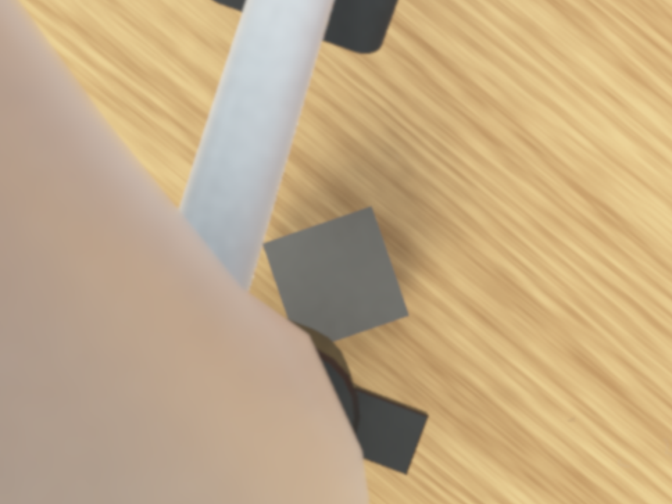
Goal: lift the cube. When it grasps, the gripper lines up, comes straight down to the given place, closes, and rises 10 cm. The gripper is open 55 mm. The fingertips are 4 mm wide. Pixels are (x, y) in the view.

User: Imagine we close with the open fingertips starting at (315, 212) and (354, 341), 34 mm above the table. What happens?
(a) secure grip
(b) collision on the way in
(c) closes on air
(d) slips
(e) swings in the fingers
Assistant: a
